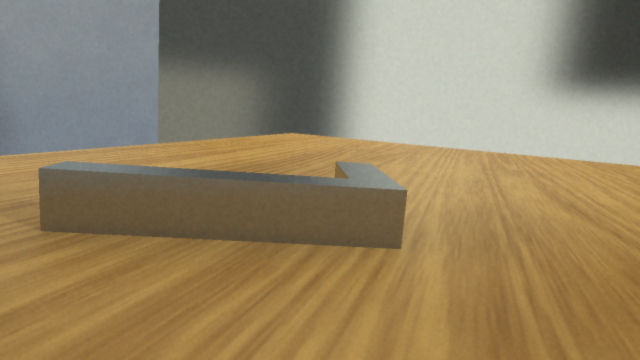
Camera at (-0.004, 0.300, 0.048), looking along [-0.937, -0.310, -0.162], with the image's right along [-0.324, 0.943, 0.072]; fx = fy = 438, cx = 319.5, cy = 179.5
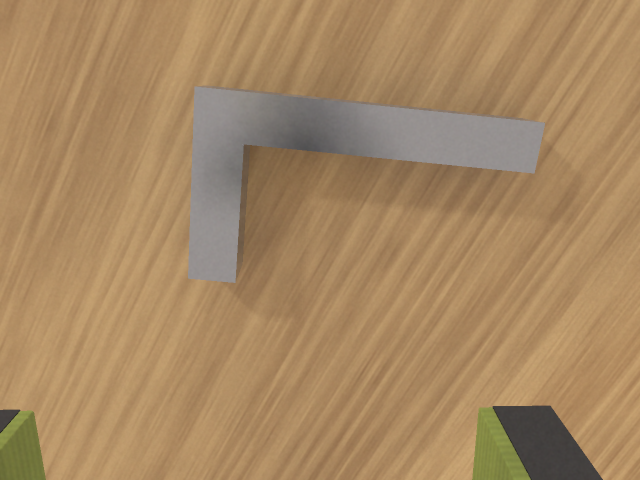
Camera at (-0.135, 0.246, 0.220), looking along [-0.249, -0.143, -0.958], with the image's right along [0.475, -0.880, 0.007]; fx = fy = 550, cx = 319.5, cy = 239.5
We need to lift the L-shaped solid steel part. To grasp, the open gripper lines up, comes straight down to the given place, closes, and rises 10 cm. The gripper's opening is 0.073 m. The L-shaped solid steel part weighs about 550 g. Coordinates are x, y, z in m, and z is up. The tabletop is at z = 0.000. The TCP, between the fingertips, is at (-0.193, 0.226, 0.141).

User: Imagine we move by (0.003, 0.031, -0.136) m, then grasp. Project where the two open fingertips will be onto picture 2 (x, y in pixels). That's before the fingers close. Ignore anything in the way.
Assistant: (133, 192) and (317, 191)

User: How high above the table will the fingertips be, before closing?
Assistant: 0.005 m

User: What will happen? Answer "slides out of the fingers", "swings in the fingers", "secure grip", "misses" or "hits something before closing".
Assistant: secure grip
